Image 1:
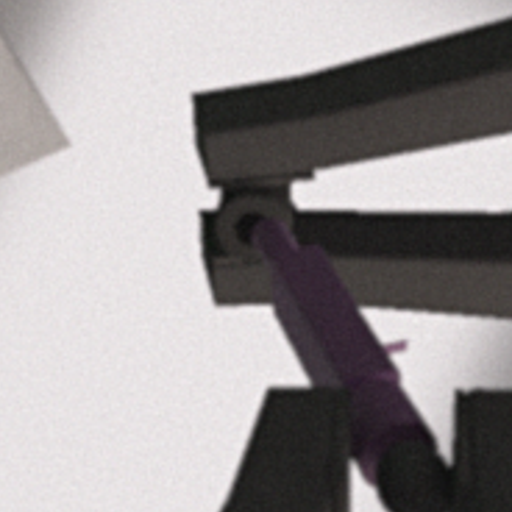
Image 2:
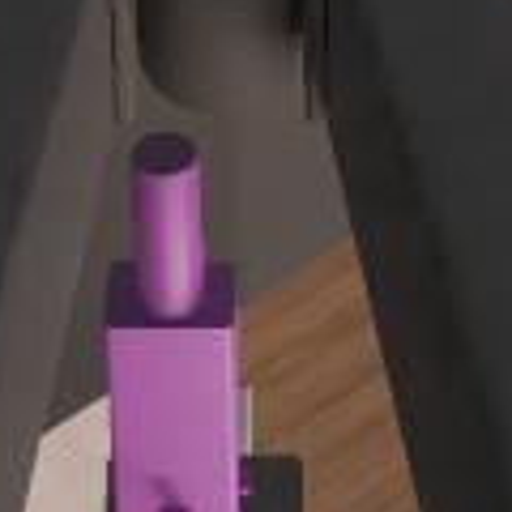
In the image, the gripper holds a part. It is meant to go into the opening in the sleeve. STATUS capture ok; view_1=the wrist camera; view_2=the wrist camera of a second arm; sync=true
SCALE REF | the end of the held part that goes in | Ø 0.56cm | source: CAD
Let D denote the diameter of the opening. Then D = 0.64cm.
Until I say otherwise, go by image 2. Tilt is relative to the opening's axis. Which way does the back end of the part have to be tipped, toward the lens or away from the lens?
Away from the lens

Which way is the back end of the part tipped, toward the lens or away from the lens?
Toward the lens

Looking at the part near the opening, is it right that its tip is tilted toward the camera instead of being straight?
No

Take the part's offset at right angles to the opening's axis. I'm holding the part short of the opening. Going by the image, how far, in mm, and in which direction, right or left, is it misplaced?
4.4 mm, left

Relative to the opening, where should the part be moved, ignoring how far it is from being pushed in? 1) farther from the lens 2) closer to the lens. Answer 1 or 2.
1

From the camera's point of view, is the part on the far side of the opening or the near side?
The near side

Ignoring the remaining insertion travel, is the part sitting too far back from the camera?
No.
